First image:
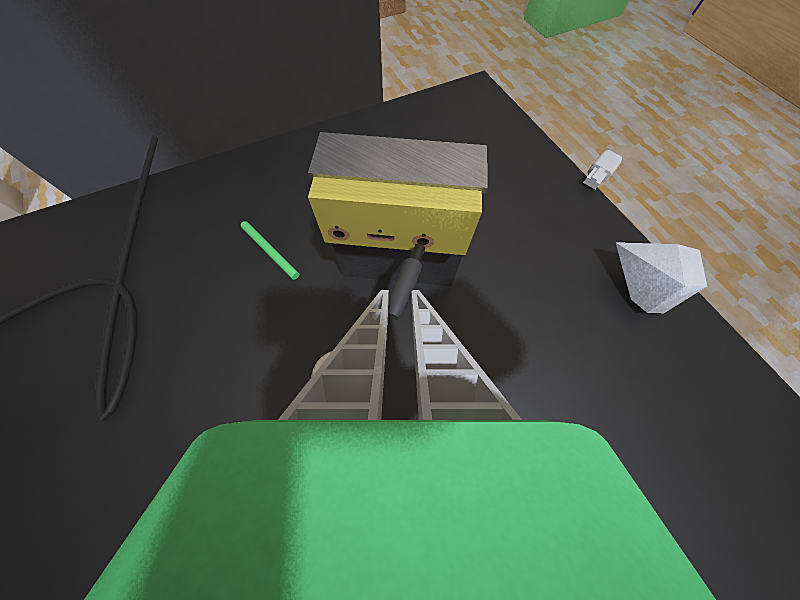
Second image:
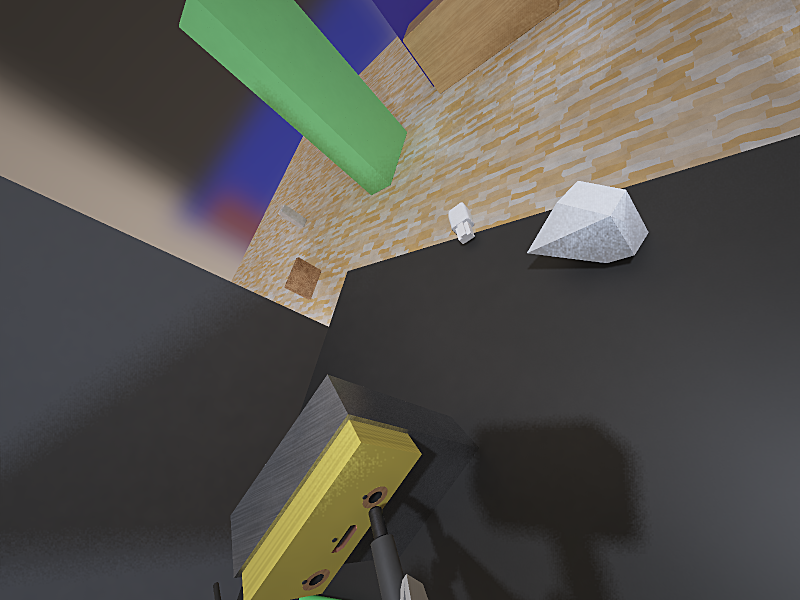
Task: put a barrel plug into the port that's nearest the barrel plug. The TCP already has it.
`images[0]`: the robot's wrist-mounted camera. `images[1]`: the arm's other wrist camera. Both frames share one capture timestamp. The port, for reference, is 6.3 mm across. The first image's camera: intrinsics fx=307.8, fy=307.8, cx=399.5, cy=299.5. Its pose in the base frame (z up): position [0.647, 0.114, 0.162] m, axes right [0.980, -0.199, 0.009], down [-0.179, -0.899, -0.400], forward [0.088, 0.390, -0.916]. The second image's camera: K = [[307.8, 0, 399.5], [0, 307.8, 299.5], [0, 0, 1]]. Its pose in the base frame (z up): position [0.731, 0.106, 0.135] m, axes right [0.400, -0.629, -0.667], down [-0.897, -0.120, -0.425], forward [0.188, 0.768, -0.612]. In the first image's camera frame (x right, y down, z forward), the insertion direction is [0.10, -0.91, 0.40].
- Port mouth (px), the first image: (423, 241)
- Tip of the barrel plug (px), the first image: (420, 245)
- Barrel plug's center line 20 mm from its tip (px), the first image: (407, 278)
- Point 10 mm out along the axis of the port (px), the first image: (421, 258)
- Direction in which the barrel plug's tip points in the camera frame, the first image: [0.34, -0.85, 0.39]
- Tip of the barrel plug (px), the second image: (374, 508)
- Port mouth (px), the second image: (375, 497)
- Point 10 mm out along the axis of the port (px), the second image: (386, 520)
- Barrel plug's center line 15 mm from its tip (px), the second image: (385, 553)
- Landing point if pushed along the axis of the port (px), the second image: (370, 499)
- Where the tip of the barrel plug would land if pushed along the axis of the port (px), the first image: (421, 239)

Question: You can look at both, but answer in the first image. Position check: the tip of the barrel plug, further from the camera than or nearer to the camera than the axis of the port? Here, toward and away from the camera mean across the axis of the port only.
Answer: Nearer

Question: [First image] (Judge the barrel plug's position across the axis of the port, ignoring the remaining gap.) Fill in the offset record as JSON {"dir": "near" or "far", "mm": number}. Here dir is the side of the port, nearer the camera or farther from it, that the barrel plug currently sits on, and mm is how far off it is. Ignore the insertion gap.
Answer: {"dir": "near", "mm": 2}

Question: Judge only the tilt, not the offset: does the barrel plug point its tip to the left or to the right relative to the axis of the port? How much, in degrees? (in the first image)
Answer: Right, 14.0°

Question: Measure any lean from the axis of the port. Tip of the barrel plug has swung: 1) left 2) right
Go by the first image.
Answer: 2
